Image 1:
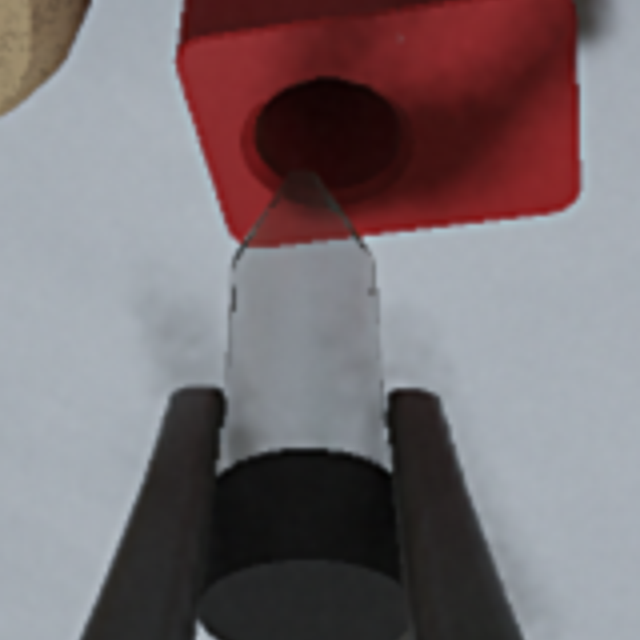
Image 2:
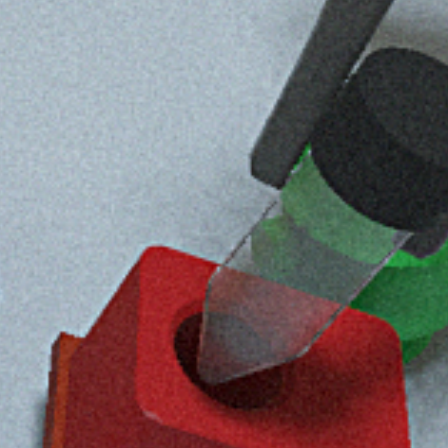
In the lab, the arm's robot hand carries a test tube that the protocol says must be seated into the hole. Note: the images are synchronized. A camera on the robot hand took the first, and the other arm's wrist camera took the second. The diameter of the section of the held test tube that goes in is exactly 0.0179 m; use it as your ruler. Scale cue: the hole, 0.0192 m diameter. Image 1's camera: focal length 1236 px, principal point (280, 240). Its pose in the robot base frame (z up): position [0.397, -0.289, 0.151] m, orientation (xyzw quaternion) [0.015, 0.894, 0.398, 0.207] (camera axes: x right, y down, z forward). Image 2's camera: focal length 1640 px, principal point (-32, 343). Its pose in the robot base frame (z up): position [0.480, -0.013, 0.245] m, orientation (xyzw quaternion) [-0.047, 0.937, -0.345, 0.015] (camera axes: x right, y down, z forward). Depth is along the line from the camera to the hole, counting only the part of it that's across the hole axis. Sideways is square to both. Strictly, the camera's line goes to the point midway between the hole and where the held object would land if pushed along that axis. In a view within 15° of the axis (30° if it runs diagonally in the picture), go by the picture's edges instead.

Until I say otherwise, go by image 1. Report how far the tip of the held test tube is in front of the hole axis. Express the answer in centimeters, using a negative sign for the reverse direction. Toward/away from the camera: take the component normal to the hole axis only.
-0.6
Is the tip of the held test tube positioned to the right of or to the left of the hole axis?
Left
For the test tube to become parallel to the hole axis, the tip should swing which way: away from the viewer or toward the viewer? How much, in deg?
Away, 0.2 degrees
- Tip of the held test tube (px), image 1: (302, 181)
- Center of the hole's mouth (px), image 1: (327, 144)
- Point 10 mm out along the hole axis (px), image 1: (327, 199)
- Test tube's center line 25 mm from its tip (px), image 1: (303, 328)
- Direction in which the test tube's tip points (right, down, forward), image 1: [0.01, -0.72, 0.69]
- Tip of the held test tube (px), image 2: (208, 372)
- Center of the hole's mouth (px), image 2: (233, 353)
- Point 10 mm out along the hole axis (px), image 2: (263, 316)
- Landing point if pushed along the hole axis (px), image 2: (208, 373)
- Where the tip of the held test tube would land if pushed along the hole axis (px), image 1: (302, 180)
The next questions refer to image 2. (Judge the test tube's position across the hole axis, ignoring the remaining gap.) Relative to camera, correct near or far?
Far
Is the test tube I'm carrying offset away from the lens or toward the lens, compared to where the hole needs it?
It's offset toward the lens.
